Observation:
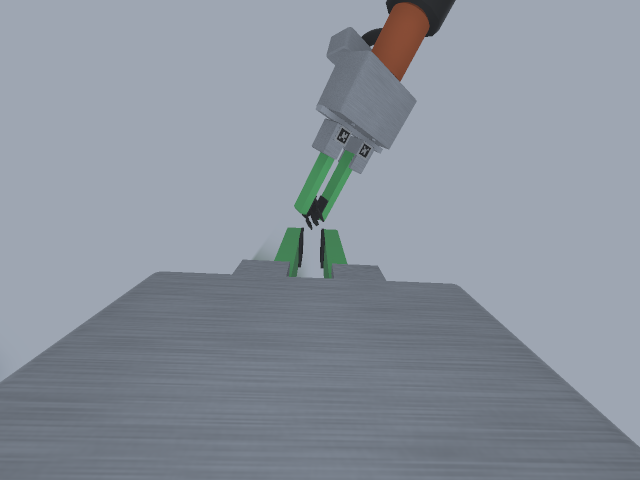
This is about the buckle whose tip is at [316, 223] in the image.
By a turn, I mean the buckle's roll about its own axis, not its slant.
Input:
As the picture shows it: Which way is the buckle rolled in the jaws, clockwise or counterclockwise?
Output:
clockwise

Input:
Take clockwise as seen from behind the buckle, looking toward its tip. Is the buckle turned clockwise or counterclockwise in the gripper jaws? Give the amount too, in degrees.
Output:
counterclockwise, 23.4 degrees

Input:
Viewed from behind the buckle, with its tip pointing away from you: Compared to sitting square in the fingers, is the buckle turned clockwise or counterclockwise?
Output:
counterclockwise

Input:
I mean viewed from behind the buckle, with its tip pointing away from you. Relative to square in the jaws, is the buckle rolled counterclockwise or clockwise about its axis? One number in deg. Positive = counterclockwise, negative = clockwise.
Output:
23.4
